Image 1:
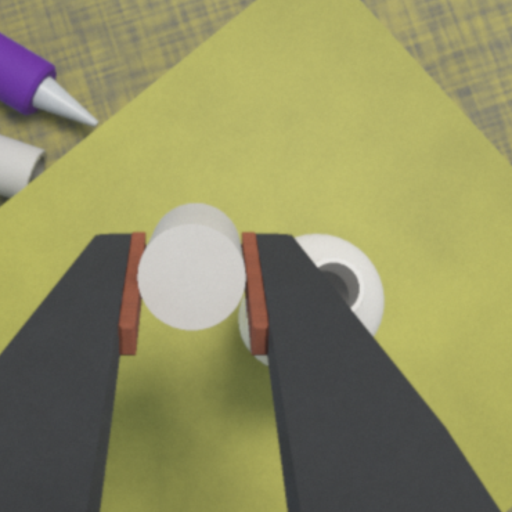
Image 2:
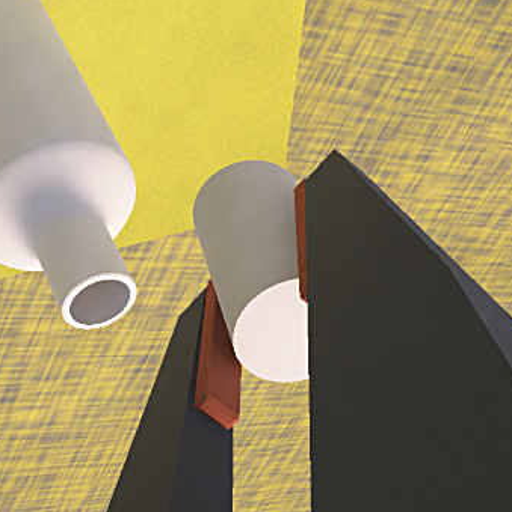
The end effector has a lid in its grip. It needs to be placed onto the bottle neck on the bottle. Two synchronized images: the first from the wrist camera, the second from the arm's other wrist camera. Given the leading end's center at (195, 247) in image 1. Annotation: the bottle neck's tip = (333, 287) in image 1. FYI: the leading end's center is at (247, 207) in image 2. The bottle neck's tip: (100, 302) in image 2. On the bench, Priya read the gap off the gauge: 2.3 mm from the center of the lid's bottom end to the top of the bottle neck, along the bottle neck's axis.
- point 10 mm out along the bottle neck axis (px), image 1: (343, 281)
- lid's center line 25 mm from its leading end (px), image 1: (192, 274)
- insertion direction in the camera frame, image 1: [0.00, 0.15, 0.99]
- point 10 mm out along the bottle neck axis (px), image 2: (124, 354)
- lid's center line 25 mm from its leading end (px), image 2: (291, 317)
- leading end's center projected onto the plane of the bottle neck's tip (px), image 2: (240, 196)
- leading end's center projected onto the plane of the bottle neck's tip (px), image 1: (195, 249)
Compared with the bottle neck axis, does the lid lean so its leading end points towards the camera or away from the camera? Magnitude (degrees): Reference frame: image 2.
away, 16°
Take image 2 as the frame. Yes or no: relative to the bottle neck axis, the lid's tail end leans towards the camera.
yes
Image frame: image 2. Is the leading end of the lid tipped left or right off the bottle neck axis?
right
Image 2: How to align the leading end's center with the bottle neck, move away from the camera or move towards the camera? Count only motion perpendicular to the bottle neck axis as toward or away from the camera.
away
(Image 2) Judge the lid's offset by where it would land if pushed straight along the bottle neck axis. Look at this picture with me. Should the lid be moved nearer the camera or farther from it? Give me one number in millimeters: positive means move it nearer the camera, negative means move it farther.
-5.7 mm
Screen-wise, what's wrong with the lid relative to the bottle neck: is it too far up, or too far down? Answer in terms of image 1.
It's too far up on the screen.
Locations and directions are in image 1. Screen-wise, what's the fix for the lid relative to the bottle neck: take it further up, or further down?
Take it further down on the screen.
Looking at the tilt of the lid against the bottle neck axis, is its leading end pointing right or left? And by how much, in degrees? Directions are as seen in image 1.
right, 1°
